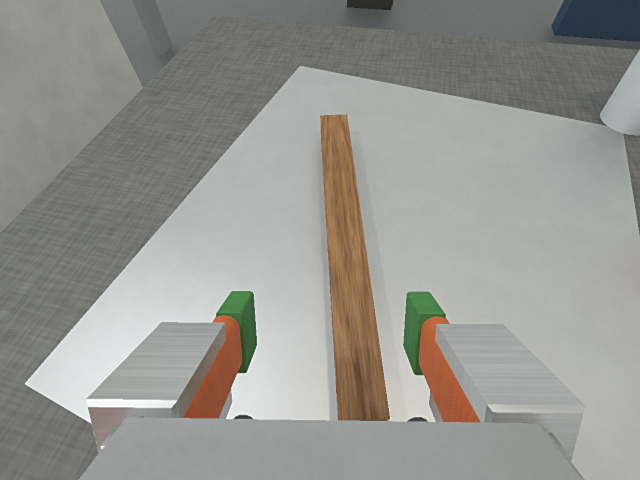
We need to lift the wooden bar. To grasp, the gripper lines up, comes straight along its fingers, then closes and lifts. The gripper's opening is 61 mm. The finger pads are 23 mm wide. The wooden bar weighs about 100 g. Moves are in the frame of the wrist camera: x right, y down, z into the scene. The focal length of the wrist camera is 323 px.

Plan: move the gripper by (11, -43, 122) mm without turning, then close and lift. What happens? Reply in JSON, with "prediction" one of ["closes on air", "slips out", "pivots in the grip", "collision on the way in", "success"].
{"prediction": "success"}

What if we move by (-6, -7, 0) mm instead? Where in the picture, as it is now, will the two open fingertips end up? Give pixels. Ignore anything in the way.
(241, 301) and (389, 301)

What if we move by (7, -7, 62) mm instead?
(288, 283) and (389, 283)
